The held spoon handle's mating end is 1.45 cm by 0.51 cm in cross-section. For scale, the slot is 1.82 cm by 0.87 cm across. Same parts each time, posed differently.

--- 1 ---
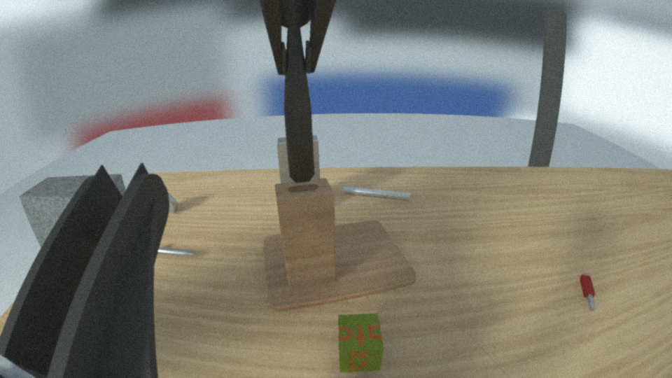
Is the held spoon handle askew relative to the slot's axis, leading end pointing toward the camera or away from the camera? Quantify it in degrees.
0°
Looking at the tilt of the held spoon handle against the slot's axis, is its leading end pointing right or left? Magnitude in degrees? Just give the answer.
0°
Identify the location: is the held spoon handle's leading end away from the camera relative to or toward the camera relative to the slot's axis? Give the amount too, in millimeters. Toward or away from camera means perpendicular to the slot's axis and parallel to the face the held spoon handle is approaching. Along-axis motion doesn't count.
0.0 mm
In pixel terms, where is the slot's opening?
(303, 188)

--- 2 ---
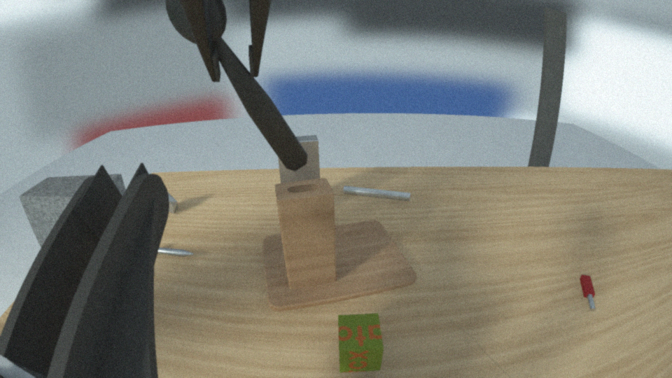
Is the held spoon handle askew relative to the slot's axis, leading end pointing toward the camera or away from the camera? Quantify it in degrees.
5° away
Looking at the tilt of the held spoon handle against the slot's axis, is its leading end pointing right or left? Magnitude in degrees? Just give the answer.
28° right
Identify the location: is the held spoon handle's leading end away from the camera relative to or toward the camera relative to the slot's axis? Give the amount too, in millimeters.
4.5 mm away
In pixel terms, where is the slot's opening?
(303, 188)

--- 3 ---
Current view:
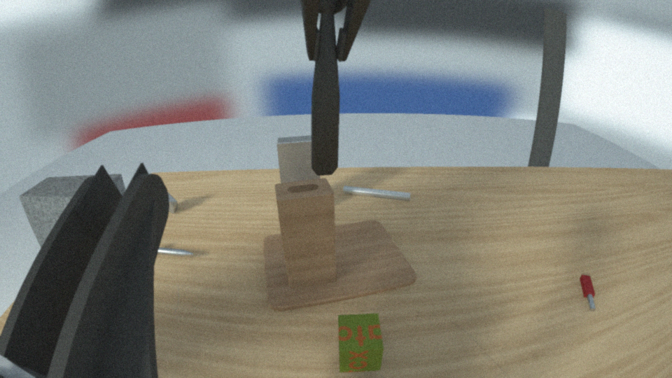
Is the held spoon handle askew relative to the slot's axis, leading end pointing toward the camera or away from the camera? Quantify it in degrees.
1° toward
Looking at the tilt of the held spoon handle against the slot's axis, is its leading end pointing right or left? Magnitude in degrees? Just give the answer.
3° left
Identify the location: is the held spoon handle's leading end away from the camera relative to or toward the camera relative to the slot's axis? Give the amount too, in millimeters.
6.2 mm toward
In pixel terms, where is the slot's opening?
(303, 188)

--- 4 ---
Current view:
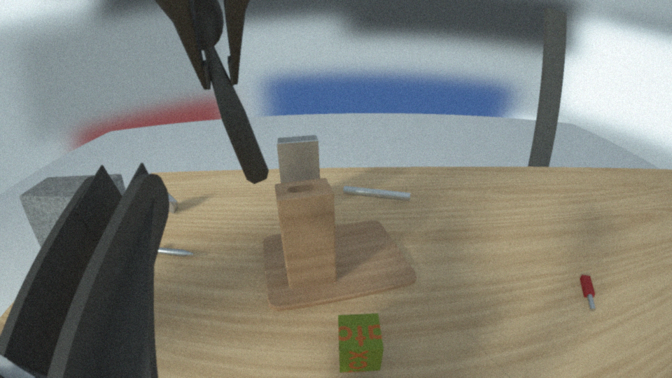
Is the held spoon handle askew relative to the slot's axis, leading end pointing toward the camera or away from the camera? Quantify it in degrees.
7° toward
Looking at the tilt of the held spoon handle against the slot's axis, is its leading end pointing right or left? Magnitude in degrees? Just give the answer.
16° right
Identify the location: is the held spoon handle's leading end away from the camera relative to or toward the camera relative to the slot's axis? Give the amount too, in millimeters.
10.6 mm away
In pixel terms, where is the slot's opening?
(303, 188)

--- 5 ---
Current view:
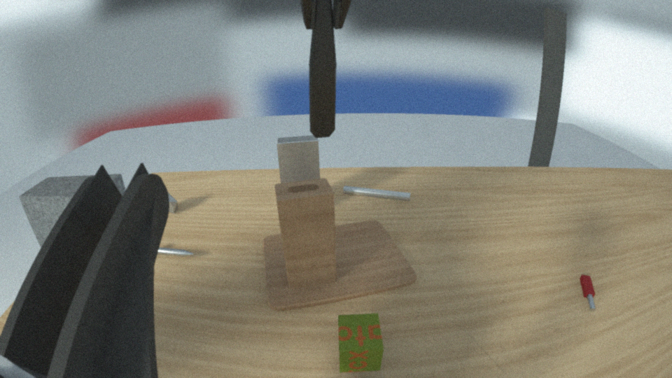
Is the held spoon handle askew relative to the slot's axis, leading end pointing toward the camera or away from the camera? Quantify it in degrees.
8° away
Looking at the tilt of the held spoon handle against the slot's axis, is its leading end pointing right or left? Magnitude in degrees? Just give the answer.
2° left
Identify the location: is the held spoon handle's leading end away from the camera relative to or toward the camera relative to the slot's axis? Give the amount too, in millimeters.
9.5 mm away
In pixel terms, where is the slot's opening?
(303, 188)

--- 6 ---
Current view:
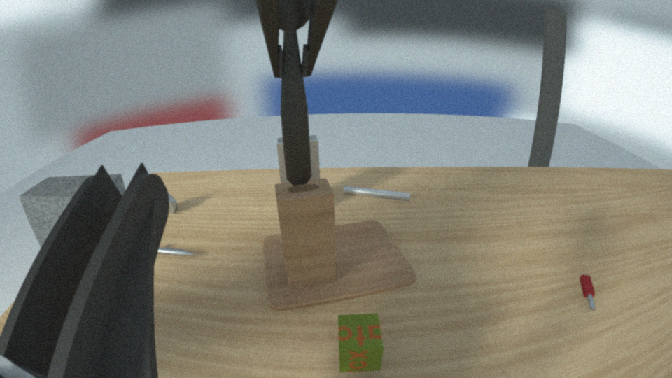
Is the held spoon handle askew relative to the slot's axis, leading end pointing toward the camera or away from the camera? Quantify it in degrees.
0°
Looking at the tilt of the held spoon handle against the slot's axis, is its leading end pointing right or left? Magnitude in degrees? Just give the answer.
0°
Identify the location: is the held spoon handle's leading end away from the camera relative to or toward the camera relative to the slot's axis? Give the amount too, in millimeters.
0.4 mm toward
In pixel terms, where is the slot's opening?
(303, 188)

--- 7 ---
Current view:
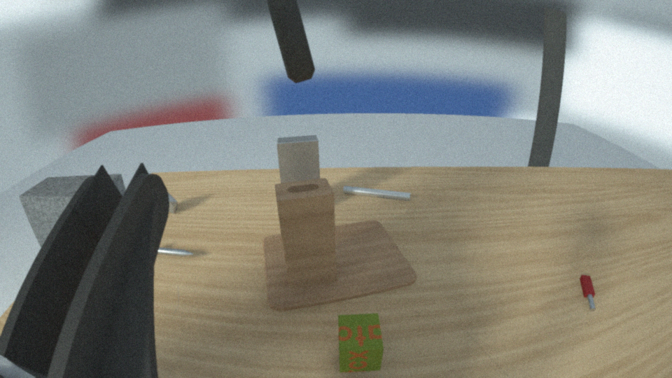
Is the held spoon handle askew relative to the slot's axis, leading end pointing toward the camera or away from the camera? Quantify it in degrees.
1° away
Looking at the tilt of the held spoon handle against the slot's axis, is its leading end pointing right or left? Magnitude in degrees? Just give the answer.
12° right
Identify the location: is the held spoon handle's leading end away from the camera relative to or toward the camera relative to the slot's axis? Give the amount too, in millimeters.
2.1 mm toward
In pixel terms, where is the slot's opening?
(303, 188)

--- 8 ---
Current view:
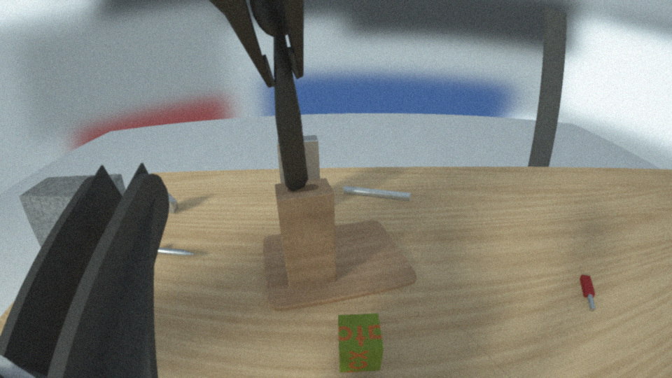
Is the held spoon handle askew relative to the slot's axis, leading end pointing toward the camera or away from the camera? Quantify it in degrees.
1° away
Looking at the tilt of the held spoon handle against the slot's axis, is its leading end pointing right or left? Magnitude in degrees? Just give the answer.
3° right
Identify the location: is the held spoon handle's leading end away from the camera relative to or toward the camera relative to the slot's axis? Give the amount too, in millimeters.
0.3 mm toward
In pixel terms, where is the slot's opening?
(303, 188)
